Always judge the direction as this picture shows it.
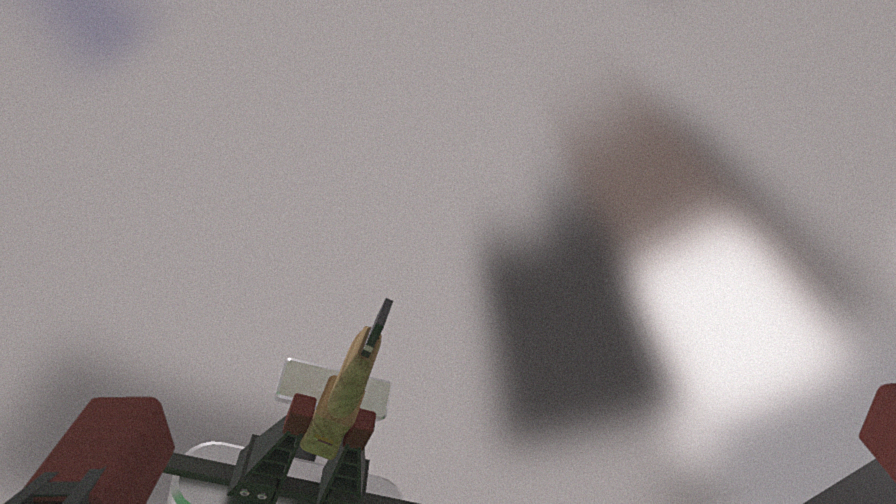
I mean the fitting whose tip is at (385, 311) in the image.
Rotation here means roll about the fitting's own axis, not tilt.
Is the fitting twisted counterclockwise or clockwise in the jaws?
Clockwise
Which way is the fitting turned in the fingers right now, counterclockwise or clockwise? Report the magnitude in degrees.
9.3° clockwise
